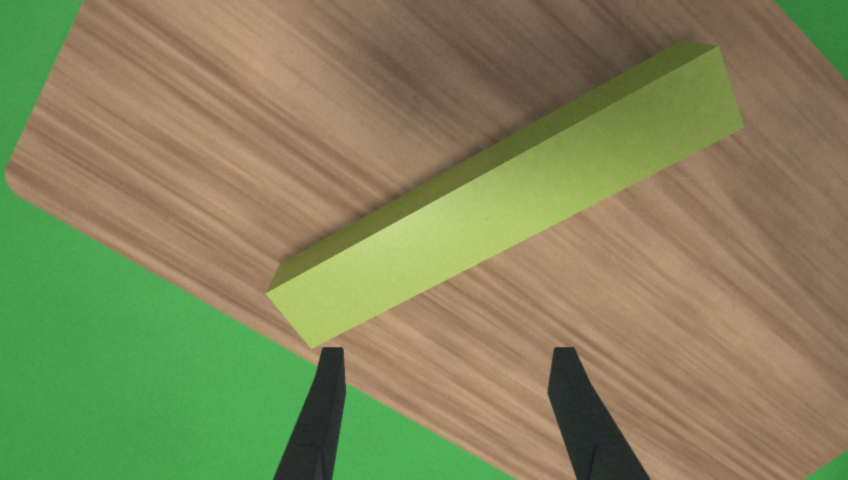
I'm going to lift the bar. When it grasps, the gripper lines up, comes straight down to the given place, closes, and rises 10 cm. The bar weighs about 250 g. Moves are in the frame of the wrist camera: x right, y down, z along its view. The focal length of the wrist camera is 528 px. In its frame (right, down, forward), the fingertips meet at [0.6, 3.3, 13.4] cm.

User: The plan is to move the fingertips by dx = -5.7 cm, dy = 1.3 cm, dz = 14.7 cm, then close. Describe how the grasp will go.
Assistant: It slips out as the fingers close.

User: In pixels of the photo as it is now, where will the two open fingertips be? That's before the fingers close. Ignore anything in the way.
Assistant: [279, 326] and [377, 326]

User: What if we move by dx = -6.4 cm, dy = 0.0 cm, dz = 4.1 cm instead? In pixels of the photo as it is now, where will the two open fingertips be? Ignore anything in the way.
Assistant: [169, 340] and [328, 340]

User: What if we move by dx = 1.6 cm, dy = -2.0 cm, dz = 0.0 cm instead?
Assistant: [407, 292] and [611, 293]

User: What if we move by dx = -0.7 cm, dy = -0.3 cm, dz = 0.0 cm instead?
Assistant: [319, 360] and [524, 359]

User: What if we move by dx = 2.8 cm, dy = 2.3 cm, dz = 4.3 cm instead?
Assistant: [449, 406] and [603, 406]

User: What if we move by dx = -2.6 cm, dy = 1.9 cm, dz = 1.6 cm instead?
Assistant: [262, 425] and [446, 424]

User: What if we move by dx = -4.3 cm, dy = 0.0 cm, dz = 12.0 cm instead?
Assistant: [292, 308] and [401, 308]

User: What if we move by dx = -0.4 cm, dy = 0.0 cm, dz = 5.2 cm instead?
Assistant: [356, 333] and [504, 333]
